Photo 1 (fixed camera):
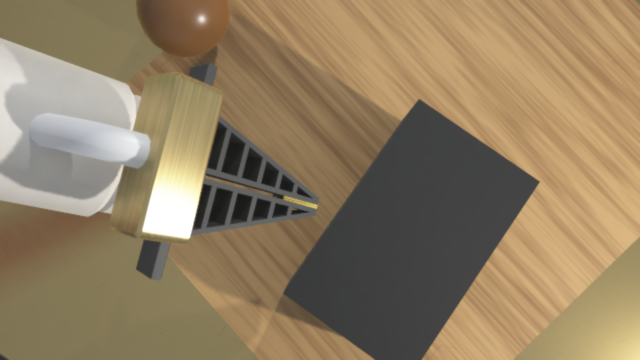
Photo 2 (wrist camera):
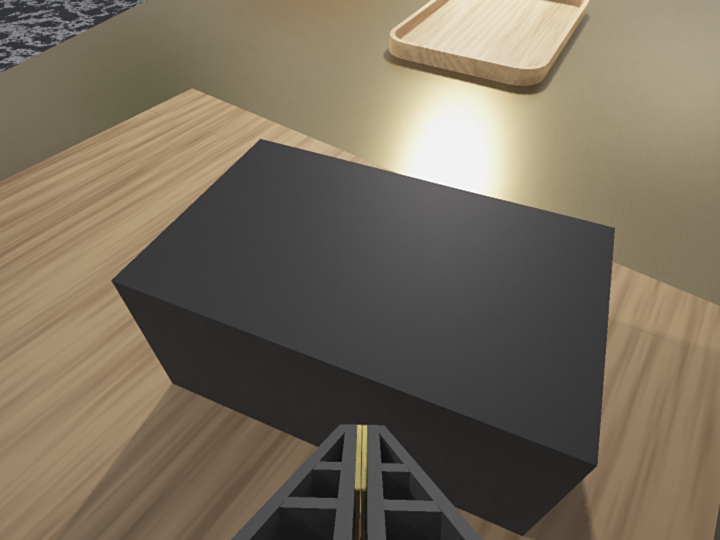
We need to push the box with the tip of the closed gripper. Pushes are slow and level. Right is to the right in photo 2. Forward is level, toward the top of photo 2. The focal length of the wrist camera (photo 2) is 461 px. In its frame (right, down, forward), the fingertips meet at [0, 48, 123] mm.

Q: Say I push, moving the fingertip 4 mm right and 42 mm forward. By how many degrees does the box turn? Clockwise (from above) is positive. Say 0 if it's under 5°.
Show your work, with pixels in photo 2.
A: The push goes from [361, 448] to [372, 319].
In photo 2, it goes mostly up.
The center of mass is at [374, 312]. Projected to the push's height, it's at [377, 260].
The push's line passes through the center of mass.
Pushing up, through the center of mass, slides it with almost no turn.
Answer: 0

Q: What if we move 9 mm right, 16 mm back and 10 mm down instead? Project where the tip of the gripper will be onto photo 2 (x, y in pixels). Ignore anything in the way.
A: [395, 525]

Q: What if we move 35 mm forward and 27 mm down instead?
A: [360, 379]
